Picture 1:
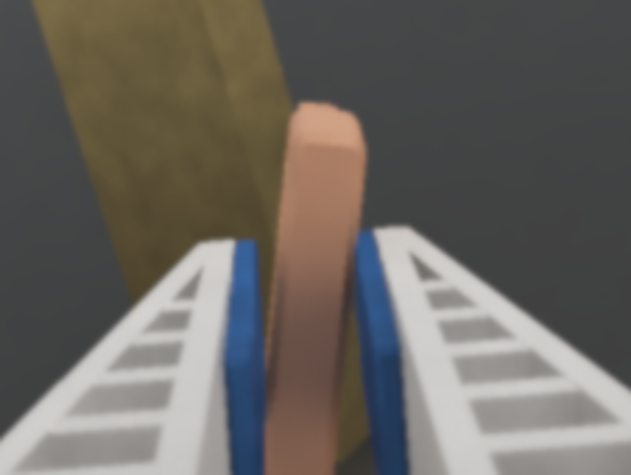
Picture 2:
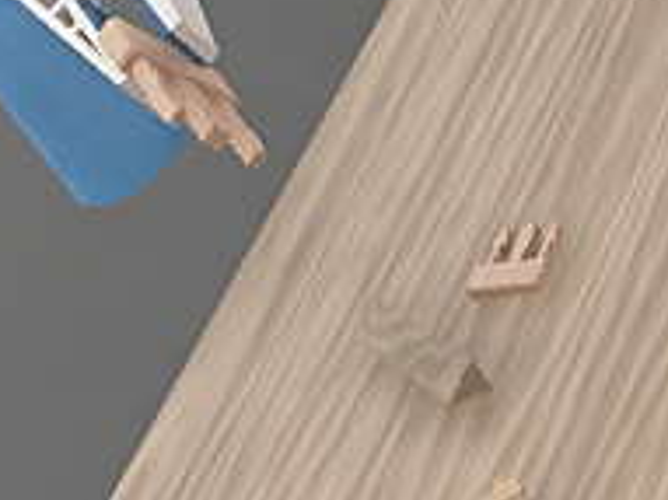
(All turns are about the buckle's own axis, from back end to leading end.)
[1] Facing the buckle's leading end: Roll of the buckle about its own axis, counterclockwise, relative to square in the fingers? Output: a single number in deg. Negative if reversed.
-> +9.8
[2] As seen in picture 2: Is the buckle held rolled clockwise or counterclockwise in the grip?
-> counterclockwise
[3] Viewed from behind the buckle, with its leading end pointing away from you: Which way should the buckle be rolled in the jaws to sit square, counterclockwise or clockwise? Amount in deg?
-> counterclockwise, 9.8°
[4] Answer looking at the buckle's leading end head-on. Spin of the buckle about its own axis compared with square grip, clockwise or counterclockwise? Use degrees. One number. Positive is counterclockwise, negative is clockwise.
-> +9.8
